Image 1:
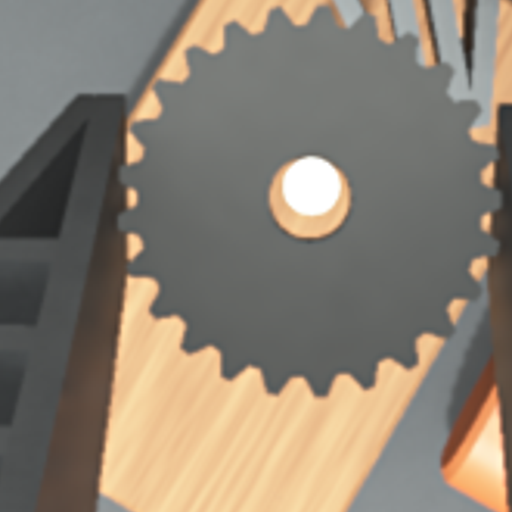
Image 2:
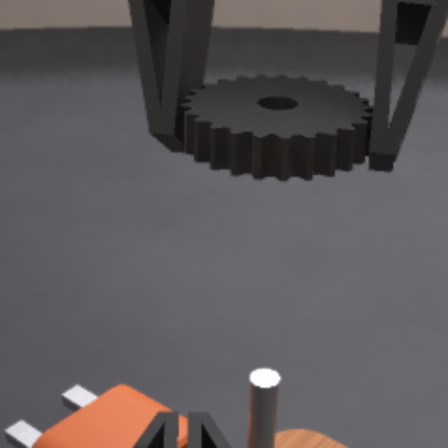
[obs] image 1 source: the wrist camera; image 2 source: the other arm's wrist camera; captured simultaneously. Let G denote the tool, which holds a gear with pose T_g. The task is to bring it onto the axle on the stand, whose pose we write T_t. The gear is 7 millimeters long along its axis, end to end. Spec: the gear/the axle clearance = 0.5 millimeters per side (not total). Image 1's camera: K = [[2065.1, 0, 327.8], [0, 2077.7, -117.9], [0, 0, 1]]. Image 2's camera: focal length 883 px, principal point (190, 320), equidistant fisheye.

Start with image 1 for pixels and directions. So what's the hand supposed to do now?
It's lined up and straight, so guide it straight on.
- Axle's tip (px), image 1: (311, 186)
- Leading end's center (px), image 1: (309, 197)
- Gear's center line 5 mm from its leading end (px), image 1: (310, 198)
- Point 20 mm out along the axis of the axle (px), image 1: (311, 189)
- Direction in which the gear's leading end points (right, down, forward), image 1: [-0.01, 0.13, 0.99]
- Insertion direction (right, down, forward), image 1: [-0.01, 0.13, 0.99]
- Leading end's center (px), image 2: (276, 142)
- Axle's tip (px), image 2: (264, 377)
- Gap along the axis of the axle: 50.0 mm
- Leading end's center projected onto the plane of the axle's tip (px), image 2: (265, 377)
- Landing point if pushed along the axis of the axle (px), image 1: (310, 187)
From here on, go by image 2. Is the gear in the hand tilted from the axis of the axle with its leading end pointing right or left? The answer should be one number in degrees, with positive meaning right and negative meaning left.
0.2
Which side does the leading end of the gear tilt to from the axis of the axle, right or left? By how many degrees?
0.2 degrees right
